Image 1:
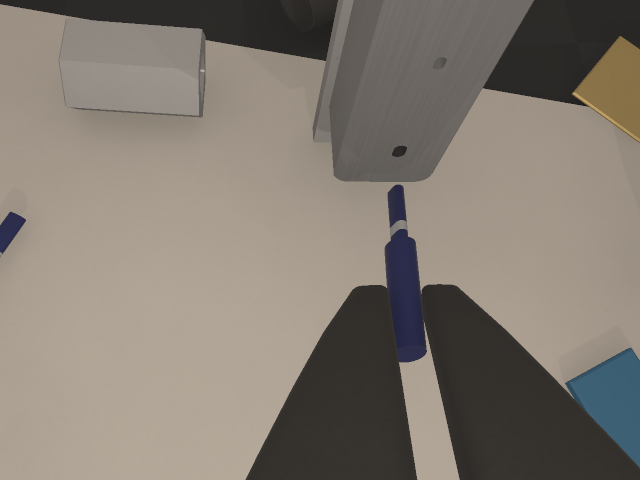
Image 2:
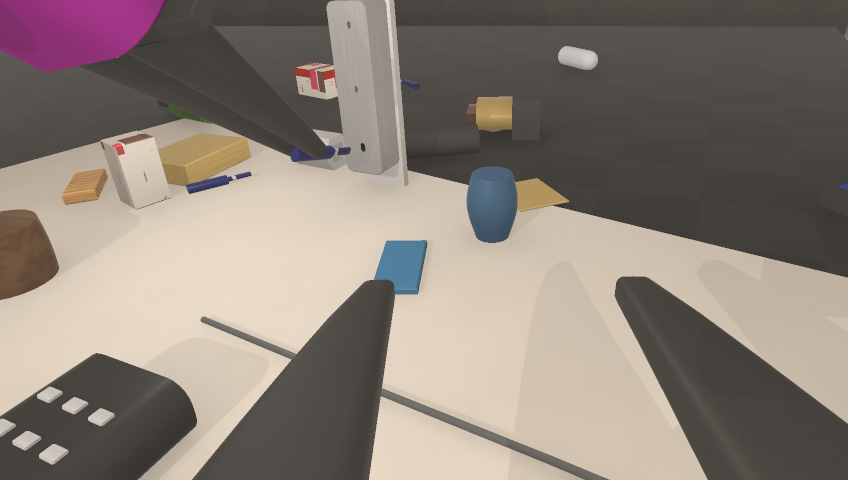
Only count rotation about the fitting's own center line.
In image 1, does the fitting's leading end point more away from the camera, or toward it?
Away
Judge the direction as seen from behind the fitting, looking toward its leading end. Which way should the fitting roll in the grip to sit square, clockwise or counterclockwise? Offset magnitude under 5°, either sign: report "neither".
Counterclockwise
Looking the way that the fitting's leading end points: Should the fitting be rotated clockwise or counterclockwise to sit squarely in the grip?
Counterclockwise
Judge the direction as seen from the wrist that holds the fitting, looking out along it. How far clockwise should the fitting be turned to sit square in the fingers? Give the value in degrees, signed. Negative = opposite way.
-31
